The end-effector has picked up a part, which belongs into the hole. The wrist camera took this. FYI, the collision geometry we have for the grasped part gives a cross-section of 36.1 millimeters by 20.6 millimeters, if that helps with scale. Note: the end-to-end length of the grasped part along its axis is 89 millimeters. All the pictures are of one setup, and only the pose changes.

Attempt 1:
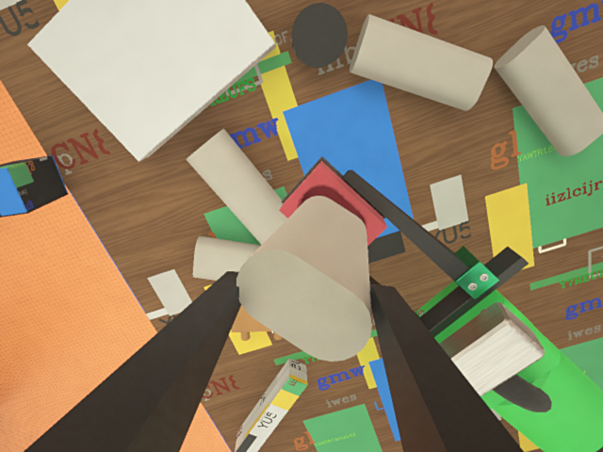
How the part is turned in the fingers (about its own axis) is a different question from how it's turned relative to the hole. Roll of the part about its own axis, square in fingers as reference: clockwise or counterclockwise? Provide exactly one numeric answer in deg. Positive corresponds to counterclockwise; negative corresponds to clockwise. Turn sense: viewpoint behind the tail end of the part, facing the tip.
-27

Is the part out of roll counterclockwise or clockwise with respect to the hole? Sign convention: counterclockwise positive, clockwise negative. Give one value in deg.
10

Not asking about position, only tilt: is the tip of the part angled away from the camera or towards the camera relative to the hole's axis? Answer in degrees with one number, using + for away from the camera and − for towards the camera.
4

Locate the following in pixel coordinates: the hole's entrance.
(332, 218)

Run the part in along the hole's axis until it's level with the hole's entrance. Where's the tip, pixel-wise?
(332, 218)

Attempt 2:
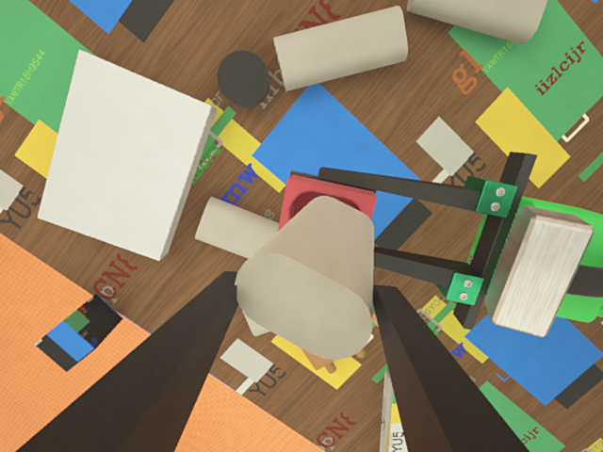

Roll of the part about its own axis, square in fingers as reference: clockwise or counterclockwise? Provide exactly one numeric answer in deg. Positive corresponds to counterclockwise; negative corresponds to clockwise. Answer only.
-21

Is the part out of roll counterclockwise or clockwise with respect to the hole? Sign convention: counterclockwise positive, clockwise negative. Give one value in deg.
-14

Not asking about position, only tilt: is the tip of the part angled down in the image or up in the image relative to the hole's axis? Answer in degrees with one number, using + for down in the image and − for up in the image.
0

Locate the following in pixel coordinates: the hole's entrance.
(325, 217)

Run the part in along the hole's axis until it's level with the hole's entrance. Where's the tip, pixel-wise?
(339, 217)

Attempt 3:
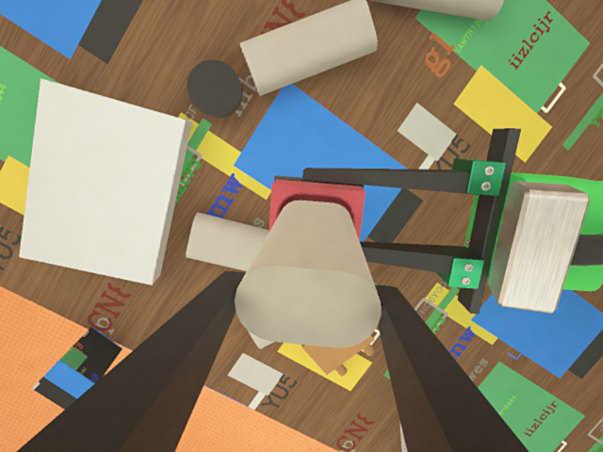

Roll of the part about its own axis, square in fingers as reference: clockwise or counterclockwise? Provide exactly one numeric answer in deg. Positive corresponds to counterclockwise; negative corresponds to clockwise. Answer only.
0

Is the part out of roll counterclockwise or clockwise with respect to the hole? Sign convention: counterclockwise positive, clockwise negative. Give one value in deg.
0

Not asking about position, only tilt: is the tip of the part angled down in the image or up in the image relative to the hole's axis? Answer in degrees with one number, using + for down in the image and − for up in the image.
0

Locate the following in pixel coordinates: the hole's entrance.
(315, 218)

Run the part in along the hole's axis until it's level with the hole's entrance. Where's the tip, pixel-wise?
(315, 218)

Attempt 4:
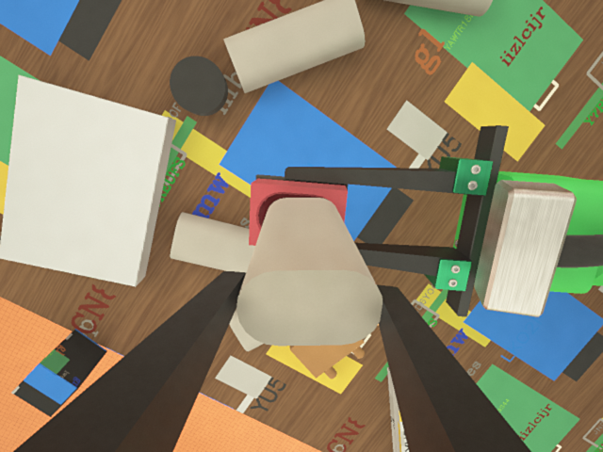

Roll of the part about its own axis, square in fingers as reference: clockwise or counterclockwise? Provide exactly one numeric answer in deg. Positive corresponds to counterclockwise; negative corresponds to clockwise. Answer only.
4

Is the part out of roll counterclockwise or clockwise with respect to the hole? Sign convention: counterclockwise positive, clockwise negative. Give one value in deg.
4

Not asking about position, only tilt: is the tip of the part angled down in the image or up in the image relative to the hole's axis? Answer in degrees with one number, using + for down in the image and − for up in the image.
-1

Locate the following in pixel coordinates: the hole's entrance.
(296, 218)

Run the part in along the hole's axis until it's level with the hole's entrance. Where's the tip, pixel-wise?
(302, 217)

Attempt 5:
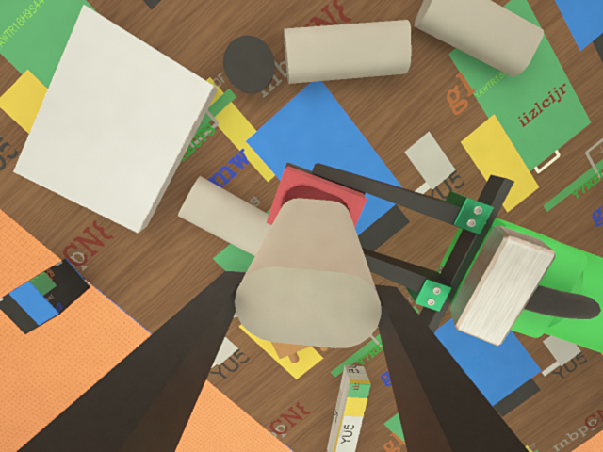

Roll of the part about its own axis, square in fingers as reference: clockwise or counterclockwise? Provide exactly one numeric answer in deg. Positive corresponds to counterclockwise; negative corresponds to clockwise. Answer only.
0

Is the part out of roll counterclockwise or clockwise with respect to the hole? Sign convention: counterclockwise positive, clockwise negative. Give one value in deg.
15

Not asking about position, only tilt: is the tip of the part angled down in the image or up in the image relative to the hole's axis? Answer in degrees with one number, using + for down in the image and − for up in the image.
-1

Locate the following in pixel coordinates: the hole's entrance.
(315, 211)

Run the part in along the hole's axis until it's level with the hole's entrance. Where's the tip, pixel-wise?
(315, 211)

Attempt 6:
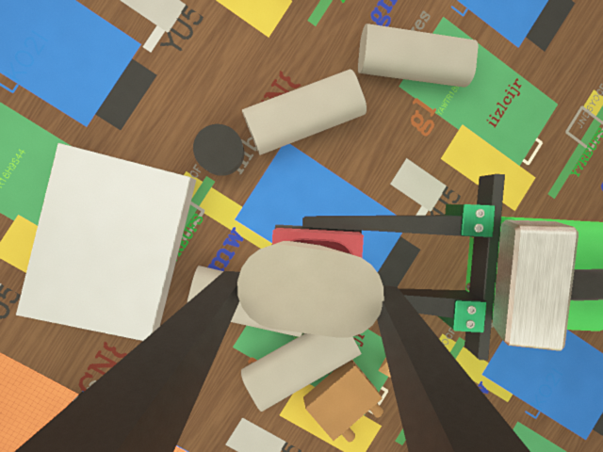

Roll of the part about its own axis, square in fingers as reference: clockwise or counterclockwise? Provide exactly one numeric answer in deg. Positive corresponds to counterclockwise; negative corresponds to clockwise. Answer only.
-3

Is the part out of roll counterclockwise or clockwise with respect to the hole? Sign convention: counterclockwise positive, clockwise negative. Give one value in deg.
-5

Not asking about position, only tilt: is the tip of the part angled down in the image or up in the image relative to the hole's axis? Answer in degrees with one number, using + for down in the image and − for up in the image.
6

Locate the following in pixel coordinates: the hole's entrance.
(316, 263)

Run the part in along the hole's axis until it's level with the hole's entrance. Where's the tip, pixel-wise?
(302, 260)

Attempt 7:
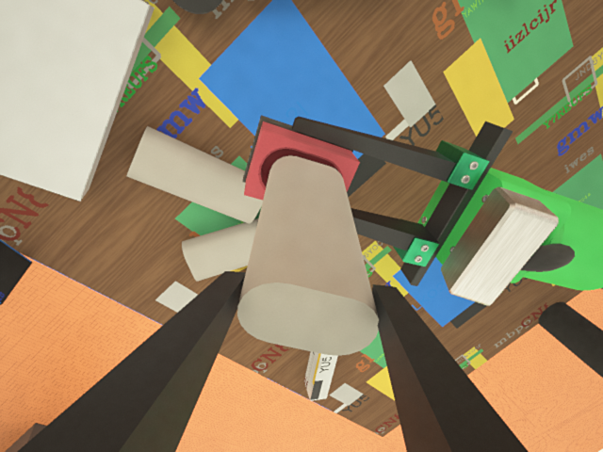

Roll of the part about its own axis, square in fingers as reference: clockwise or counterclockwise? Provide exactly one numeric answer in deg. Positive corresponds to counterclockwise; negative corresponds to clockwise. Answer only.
-14

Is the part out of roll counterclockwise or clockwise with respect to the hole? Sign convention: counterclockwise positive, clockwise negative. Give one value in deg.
2

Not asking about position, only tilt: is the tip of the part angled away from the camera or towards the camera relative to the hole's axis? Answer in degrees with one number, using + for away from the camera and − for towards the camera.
0

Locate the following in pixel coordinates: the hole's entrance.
(301, 178)

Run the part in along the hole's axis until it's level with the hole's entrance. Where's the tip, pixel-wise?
(306, 179)

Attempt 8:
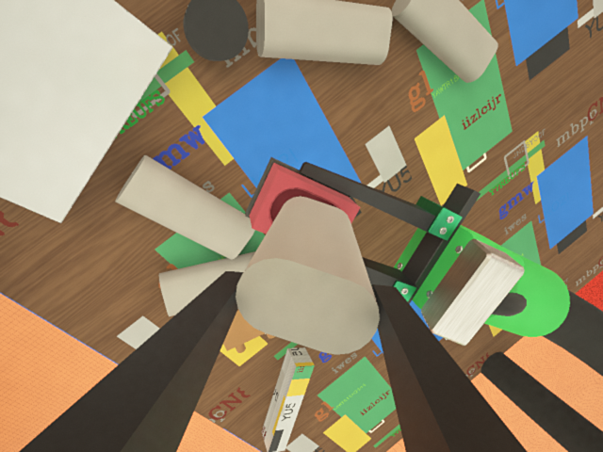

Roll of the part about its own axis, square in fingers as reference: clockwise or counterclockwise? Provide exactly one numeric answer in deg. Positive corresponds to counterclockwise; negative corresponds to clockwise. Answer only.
-14

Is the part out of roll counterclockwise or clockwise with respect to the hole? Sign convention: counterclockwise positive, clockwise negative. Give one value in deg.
8

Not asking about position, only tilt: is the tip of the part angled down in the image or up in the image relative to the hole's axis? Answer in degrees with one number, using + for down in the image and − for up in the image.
8

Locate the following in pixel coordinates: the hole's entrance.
(307, 217)

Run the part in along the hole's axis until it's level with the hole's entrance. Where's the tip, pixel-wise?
(312, 217)
